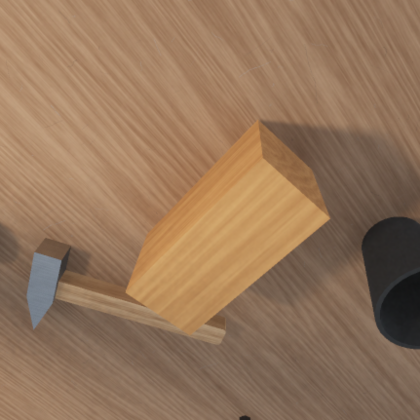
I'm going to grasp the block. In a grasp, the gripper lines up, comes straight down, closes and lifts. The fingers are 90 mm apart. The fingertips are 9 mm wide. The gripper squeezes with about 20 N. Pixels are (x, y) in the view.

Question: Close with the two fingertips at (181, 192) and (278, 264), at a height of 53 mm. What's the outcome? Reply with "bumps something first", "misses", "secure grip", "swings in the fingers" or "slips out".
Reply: secure grip
